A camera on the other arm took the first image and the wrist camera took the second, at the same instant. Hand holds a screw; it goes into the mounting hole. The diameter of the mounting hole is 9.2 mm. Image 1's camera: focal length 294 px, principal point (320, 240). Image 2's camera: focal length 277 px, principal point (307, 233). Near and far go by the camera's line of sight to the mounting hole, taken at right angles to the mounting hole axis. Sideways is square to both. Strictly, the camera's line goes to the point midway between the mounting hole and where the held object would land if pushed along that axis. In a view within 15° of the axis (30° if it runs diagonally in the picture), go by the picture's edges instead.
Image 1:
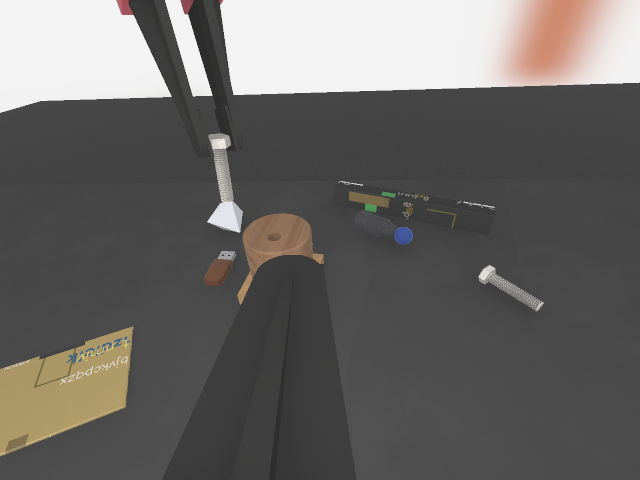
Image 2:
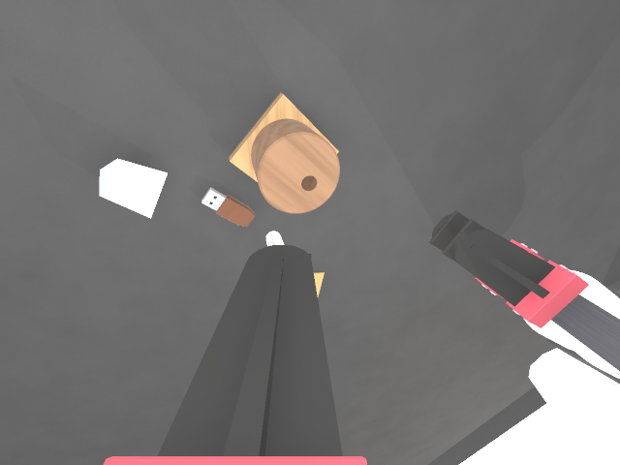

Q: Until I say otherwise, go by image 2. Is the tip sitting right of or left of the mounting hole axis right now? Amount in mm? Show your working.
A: Tip at (273, 237), mounting hole at (309, 183)
Gap along the axis ≈ 22.7 mm
Pushed straight in, it lands at (267, 216)
Its miss has a component of 52.5 px left
Scale that way ≈ 1.75 px/mm
Offset = 52.5 / 1.75 = 30.0 mm
Answer: left, 30.0 mm
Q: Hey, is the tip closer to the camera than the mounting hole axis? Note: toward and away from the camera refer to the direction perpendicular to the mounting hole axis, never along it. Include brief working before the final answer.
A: Image 2: tip at (273, 237), mounting hole at (309, 183)
Image 1: tip at (227, 199), mounting hole at (274, 236)
Let g be the gap along the axis, d the offset away from image 2's camera, and s the offset to the right in image 2
s ≈ -29.9 mm
In image 2 it looks 11.2 mm out along the axis: 0.45 g + 0.87 d + 0.19 s = 11.2
In image 1 it looks 28.4 mm out along the axis: 0.81 g - 0.39 d - 0.43 s = 28.4
Solving: g = 22.8 mm, d = 7.6 mm
Answer: no
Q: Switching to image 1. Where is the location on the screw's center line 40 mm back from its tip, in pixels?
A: (217, 136)
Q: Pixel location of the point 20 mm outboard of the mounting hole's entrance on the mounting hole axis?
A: (270, 211)
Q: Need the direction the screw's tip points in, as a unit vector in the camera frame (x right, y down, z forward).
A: [-0.04, 0.82, 0.57]
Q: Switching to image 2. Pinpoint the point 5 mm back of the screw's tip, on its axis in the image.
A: (274, 242)
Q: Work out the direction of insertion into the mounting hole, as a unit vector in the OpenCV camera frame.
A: [-0.26, -0.51, 0.82]
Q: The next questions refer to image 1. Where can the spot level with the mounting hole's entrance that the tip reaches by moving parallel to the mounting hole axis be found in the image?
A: (234, 228)
